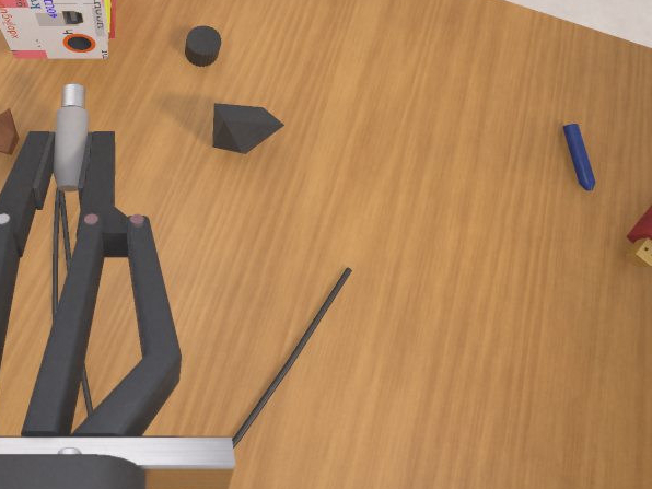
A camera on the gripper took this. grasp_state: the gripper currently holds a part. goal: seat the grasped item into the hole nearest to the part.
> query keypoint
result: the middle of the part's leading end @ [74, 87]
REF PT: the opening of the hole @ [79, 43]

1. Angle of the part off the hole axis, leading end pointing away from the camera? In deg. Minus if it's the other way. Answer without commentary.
+2
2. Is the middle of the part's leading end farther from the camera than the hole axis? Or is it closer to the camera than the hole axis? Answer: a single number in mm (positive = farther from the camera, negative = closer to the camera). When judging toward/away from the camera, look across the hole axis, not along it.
-0.8
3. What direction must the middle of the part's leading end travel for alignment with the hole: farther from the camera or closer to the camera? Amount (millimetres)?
farther, 0.8 mm
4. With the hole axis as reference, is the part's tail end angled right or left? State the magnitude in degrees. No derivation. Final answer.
right, 1°
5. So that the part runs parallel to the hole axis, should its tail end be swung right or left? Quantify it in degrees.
left, 1°
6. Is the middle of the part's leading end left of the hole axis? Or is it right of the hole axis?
left
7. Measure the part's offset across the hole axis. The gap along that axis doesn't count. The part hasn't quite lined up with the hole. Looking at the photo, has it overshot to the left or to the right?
It has overshot to the left.
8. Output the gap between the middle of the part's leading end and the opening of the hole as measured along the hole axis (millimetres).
24.5 mm
